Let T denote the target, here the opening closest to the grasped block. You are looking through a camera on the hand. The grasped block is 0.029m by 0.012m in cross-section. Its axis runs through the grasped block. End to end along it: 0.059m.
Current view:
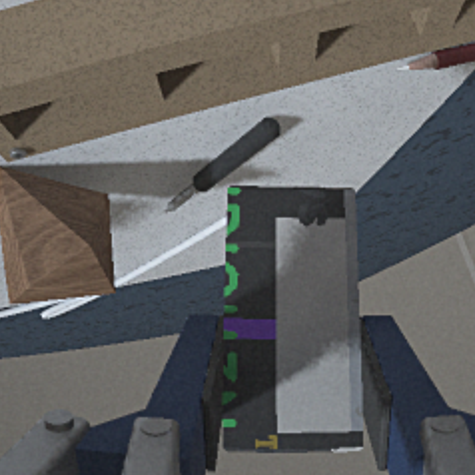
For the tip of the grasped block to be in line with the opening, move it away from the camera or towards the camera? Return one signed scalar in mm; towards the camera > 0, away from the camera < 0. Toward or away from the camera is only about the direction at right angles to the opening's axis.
1.2

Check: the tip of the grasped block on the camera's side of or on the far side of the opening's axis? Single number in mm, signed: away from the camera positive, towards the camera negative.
1.2

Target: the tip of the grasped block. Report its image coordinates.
(290,193)

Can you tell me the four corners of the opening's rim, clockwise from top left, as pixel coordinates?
(155,73), (280,42), (279,70), (164,100)

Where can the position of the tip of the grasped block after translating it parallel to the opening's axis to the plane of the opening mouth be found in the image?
(249,65)

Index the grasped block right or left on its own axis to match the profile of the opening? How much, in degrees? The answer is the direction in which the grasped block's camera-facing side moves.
0°

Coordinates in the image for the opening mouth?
(220,72)

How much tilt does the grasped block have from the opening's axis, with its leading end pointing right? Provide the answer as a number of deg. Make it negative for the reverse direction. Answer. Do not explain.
18

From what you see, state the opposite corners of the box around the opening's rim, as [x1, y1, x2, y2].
[155, 42, 280, 100]

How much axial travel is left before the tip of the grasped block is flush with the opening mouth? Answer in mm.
36.0 mm

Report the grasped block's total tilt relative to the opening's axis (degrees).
18°
